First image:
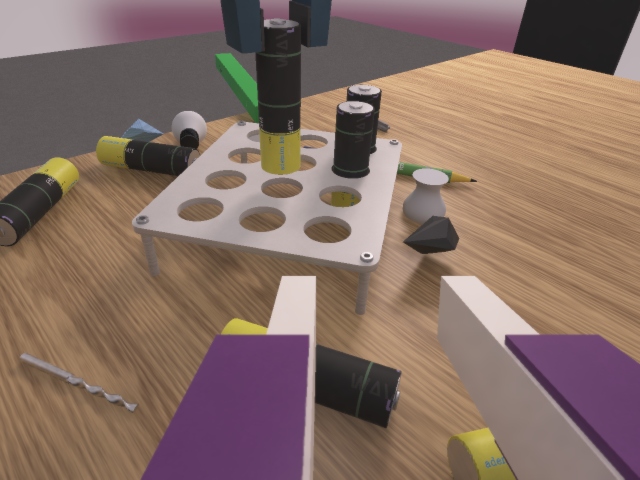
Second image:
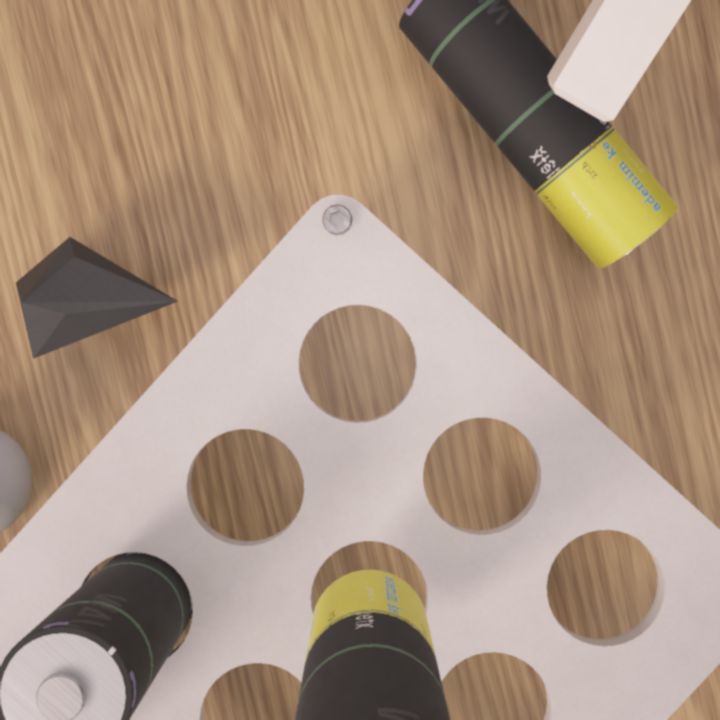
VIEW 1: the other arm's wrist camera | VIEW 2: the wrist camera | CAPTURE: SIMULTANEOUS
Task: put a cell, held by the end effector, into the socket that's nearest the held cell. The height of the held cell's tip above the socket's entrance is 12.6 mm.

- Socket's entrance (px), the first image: [281, 187]
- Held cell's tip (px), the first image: [280, 166]
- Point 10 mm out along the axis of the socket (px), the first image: [281, 171]
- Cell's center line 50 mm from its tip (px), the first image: [278, 69]
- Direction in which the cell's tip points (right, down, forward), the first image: [-0.03, 0.81, 0.58]
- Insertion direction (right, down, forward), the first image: [-0.04, 0.81, 0.58]
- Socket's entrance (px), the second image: [369, 599]
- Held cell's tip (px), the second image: [369, 626]
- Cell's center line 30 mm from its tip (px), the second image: [371, 701]
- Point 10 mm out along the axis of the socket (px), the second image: [369, 616]
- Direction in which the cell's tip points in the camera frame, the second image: [0.00, -0.03, 1.00]
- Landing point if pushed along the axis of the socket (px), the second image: [369, 603]
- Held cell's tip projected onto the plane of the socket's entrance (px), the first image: [281, 186]

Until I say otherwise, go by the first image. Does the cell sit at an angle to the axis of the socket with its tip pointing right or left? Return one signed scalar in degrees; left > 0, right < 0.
0

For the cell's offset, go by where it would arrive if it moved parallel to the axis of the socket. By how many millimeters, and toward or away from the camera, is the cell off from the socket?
0.8 mm away from the camera.

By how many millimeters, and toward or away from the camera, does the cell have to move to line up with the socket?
0.8 mm toward the camera.

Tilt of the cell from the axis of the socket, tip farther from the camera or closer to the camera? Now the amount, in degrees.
0 degrees
